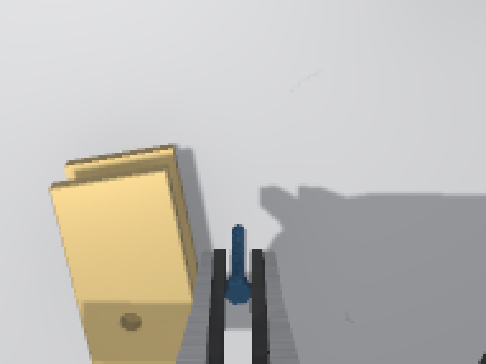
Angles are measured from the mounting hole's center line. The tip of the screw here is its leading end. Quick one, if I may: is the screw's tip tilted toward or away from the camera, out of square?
Toward

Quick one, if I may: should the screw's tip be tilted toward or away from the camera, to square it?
Away

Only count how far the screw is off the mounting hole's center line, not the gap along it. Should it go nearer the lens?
No

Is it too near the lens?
Yes

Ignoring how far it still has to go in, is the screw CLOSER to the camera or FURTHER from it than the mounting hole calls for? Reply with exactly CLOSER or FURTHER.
CLOSER

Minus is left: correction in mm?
-20.2 mm
